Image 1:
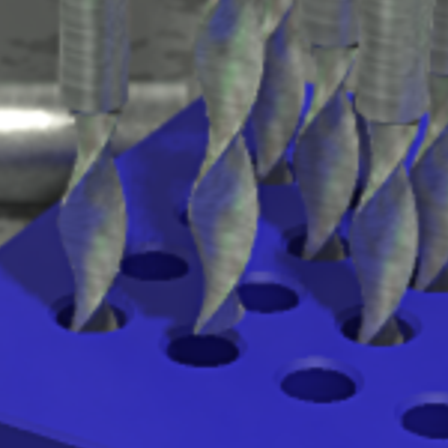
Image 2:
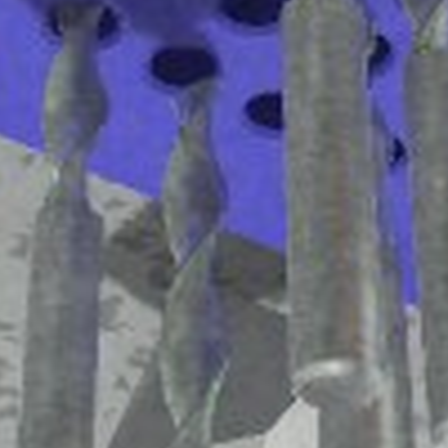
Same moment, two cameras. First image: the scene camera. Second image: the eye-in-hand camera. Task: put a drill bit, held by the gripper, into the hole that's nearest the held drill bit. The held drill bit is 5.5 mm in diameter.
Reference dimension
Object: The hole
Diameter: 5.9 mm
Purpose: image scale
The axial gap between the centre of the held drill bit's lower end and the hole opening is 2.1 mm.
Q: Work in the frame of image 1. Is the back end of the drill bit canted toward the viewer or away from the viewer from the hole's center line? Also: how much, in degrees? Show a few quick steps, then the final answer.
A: If it were straight, the drill bit would be seen about 61° from end-on
It's seen about 61° from end-on
Its back end leans 61 - 61 = 0°
Final answer: 0 deg
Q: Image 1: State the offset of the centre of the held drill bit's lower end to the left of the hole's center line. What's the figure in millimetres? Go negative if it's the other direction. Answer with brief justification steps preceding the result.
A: Leading end at (219, 321), hole at (202, 345)
Gap along the axis ≈ 2.1 mm
Pushed straight in, it lands at (218, 345)
Its miss has a component of 15.5 px to the right
Scale that way ≈ 12.54 px/mm
Offset = 15.5 / 12.54 = 1.2 mm
Final answer: -1.2
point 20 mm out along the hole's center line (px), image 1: (209, 120)
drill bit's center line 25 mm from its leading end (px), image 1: (228, 35)
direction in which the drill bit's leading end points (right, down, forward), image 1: [0.03, 0.87, 0.49]
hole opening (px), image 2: (183, 71)
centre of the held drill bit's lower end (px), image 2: (197, 92)
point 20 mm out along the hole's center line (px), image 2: (179, 274)
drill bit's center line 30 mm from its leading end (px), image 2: (193, 416)
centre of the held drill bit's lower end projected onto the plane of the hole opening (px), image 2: (197, 72)
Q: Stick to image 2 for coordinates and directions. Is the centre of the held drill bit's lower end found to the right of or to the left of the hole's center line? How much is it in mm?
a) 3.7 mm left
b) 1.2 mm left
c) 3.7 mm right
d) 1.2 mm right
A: d
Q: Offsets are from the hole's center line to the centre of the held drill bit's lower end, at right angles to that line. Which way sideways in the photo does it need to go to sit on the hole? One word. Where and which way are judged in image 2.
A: left
